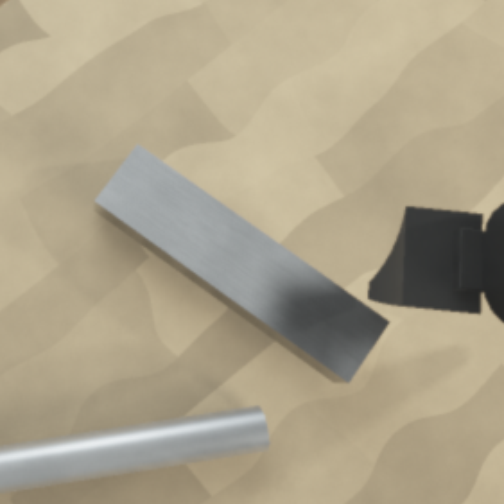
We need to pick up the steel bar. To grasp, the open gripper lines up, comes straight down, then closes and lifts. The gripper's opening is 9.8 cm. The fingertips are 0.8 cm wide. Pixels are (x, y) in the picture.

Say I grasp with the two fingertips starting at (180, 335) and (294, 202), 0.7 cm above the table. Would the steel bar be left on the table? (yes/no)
no
